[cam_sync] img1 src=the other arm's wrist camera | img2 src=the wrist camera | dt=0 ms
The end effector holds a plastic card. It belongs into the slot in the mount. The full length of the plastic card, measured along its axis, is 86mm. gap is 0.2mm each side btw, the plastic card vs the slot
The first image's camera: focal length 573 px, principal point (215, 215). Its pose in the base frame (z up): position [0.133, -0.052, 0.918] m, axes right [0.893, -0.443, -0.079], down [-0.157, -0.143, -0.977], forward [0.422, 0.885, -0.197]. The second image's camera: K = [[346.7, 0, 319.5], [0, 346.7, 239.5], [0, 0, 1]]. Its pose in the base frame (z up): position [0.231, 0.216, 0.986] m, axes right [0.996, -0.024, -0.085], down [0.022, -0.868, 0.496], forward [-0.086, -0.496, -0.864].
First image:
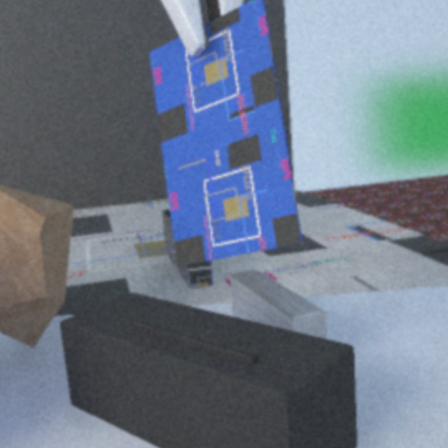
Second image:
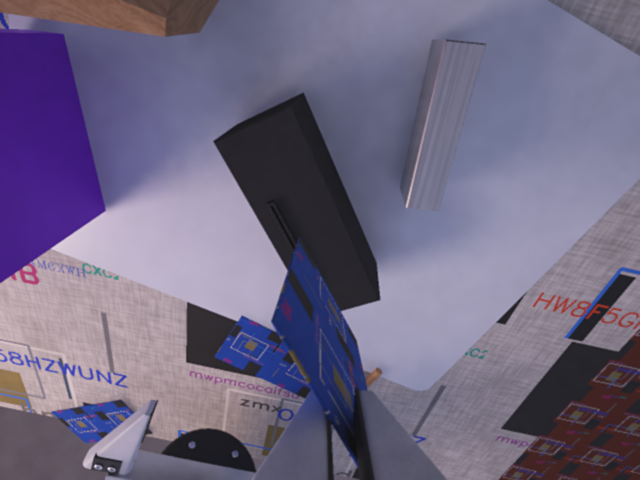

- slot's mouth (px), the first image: (190, 336)
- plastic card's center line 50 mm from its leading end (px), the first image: (215, 118)
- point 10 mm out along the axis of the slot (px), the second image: (293, 261)
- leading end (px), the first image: (235, 255)

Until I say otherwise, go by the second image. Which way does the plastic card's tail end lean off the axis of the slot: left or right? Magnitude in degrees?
right, 2 deg
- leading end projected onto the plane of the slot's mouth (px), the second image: (331, 258)
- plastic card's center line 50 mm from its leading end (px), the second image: (332, 345)
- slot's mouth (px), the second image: (296, 251)
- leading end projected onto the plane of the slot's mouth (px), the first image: (240, 327)
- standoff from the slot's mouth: 2.7 cm

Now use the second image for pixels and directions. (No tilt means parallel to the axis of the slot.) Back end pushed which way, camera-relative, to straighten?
Away from the camera.

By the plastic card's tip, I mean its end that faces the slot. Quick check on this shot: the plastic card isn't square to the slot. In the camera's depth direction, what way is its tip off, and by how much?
Away from the camera, 20°

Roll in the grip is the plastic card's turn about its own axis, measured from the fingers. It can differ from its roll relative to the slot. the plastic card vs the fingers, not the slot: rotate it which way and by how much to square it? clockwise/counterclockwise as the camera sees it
clockwise, 30°

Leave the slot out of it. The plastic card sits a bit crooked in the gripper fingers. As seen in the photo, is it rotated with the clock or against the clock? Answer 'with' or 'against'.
against
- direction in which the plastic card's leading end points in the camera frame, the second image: [0.00, -0.19, 0.98]
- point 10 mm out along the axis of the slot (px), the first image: (187, 309)

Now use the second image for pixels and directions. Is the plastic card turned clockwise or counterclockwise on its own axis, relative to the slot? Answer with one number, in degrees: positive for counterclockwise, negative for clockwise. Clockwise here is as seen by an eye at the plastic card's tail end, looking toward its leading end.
+5

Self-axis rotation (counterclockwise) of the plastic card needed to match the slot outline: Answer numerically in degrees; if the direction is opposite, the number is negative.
-5
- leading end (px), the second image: (328, 290)
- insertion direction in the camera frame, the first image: [0.08, 0.98, 0.20]

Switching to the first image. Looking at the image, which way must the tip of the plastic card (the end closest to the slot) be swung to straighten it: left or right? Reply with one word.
left

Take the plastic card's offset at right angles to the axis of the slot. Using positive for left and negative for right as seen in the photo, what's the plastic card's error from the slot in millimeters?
-18 mm
